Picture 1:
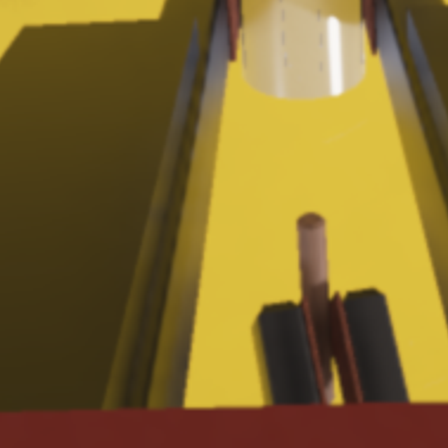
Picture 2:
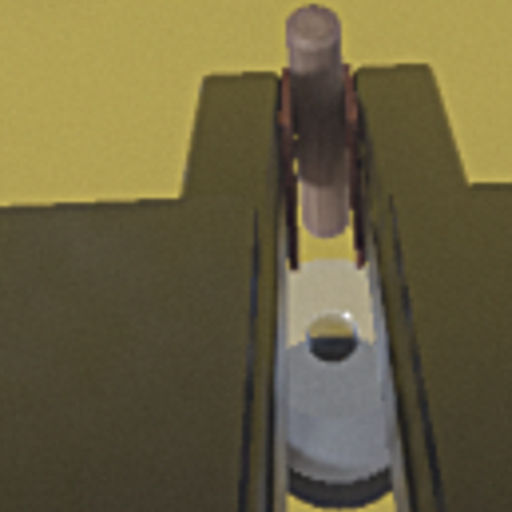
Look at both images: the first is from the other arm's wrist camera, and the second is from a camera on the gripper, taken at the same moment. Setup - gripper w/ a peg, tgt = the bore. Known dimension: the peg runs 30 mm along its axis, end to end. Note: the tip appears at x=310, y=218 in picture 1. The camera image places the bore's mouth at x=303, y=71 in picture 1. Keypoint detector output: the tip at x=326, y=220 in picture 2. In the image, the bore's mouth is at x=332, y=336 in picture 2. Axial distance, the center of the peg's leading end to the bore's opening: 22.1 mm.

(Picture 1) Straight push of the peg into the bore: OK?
Yes. It's lined up and straight, so guide it straight in.
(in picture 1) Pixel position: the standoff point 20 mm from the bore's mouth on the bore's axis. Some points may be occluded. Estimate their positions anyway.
x=310, y=204
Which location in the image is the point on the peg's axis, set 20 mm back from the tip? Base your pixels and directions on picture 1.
x=317, y=341
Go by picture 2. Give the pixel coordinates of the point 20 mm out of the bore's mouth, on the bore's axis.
x=326, y=234
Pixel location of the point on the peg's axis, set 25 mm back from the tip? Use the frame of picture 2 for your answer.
x=315, y=59
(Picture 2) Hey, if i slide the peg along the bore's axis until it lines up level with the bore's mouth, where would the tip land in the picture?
x=332, y=335
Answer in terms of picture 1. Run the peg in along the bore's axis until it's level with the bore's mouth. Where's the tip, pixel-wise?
x=303, y=71
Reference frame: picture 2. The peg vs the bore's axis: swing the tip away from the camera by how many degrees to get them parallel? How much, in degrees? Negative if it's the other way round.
0
